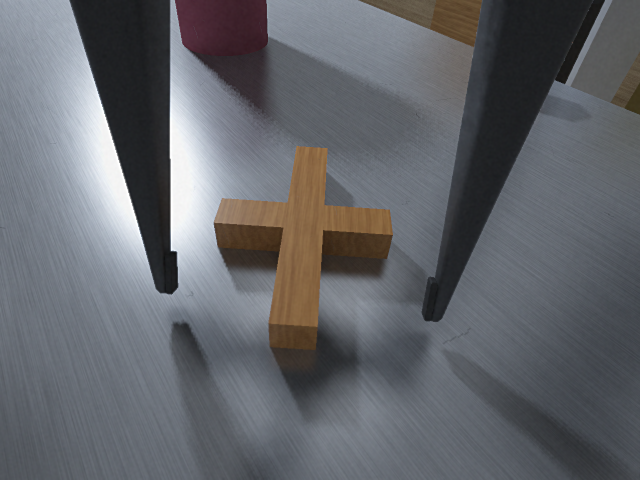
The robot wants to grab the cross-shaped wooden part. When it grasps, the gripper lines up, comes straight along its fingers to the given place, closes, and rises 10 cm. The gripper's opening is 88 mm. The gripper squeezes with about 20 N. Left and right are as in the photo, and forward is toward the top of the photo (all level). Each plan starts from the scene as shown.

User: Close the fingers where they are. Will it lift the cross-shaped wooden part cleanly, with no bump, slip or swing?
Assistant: Yes

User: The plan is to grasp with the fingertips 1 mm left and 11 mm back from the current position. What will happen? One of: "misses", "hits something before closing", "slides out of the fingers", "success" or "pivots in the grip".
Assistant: success

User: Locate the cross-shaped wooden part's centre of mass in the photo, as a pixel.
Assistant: (304, 228)

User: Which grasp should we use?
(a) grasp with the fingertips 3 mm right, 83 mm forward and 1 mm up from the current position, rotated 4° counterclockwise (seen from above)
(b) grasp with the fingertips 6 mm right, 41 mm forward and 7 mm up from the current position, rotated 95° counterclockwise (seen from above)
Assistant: (a)

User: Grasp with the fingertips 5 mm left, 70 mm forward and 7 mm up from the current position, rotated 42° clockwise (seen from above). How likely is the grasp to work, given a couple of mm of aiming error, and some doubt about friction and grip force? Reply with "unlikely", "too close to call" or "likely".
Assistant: unlikely

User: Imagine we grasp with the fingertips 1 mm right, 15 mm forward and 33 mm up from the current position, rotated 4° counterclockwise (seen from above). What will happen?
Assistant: The fingers miss it, and close on air.

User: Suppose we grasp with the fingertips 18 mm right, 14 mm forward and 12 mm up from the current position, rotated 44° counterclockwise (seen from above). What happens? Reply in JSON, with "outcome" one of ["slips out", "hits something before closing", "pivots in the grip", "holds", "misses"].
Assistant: {"outcome": "misses"}

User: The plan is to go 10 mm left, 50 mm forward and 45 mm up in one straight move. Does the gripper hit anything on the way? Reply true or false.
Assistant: false

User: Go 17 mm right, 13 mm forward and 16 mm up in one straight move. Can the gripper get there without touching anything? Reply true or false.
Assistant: true

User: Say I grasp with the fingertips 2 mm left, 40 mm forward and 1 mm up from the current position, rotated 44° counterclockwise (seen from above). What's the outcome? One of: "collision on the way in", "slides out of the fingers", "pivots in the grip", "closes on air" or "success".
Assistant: success

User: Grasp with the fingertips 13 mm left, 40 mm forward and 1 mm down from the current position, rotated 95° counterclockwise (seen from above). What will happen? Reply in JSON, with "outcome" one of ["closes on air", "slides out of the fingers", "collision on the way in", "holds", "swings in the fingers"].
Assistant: {"outcome": "holds"}

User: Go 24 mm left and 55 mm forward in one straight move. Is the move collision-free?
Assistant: No.

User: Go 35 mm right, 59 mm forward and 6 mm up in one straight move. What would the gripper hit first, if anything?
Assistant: The cross-shaped wooden part
